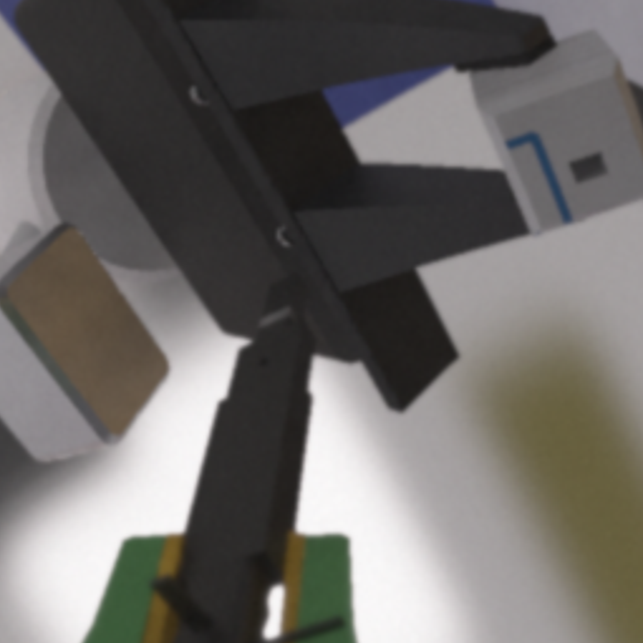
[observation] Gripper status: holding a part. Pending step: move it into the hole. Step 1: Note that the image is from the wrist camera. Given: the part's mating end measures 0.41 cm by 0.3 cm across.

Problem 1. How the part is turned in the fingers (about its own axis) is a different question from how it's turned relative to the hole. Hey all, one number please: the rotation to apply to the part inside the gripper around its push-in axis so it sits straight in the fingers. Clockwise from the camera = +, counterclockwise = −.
26°
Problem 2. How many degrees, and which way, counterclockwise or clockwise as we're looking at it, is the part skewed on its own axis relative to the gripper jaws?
26 degrees counterclockwise
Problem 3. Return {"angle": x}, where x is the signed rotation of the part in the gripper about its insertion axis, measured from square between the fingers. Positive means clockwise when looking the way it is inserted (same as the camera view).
{"angle": -26}
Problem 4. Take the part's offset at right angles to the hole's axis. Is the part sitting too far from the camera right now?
Yes
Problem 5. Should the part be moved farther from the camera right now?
No
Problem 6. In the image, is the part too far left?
Yes
